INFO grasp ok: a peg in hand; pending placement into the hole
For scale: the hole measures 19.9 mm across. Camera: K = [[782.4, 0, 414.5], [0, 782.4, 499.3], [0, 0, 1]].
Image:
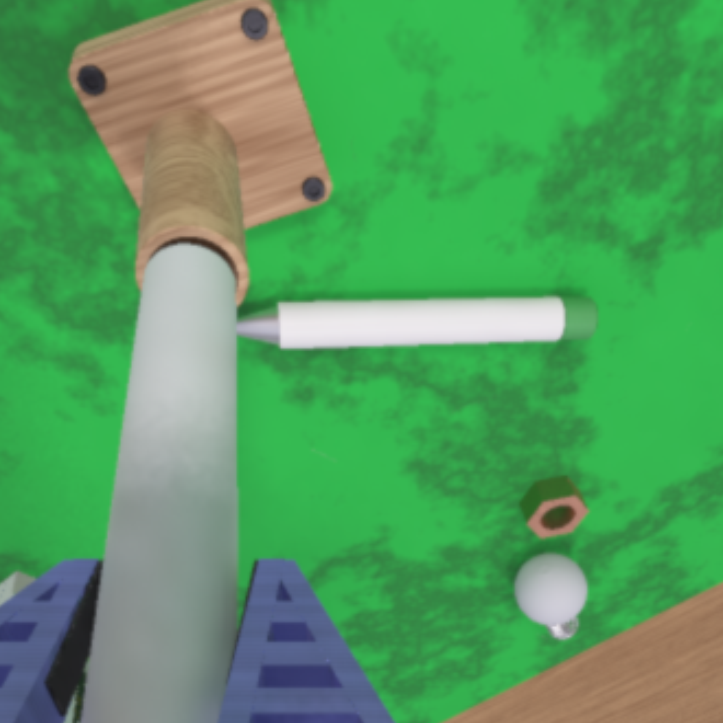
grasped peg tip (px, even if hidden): [190, 281]
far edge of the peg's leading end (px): [190, 314]
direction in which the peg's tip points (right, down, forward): [-0.16, -0.73, 0.67]
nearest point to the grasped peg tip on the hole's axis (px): [193, 340]
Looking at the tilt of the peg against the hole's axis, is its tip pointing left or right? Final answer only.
right
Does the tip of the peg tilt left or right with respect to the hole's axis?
right
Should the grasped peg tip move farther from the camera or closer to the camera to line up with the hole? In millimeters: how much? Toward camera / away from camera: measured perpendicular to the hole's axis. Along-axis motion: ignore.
farther, 13.3 mm
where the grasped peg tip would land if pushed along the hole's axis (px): [190, 221]
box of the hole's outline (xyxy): [145, 236, 239, 316]
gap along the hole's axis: 23.6 mm
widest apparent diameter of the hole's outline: 94 px
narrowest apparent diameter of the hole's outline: 79 px
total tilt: 2°
